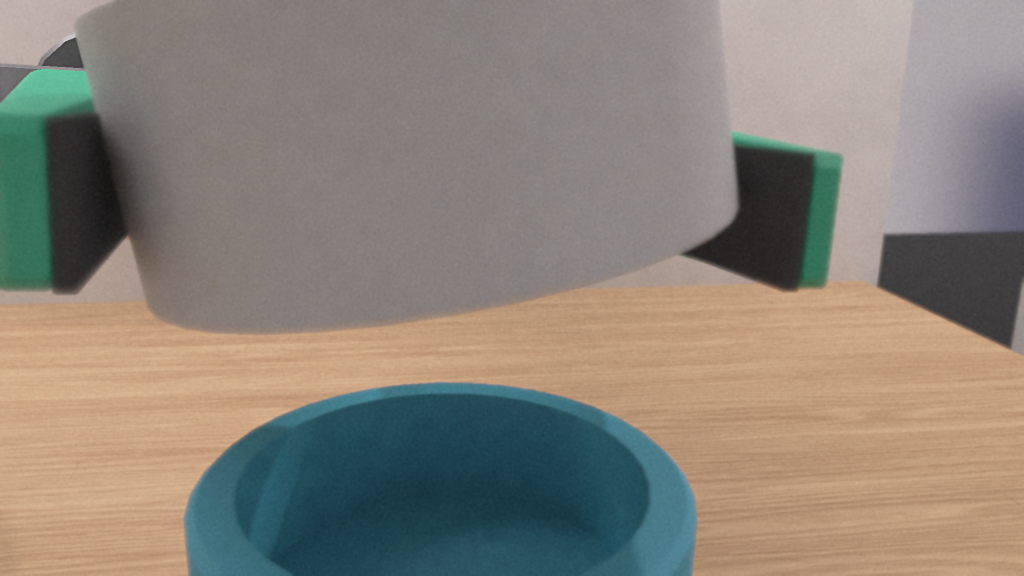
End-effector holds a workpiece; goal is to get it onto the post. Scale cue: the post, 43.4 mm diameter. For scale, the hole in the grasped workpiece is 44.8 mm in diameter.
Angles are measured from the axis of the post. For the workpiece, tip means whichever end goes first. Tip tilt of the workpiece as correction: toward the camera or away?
As correction, the tip should be tilted 3° away from the camera.
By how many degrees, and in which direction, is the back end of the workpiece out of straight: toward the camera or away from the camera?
3°, away from the camera
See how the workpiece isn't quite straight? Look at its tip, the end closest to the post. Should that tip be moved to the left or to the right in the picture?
Left
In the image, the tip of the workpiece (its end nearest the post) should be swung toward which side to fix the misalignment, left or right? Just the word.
left
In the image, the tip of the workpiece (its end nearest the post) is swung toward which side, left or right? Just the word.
right
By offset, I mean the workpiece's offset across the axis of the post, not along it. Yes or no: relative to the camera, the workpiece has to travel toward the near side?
Yes
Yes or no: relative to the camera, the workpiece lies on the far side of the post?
Yes
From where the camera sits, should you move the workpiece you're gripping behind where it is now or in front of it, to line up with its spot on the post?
In front
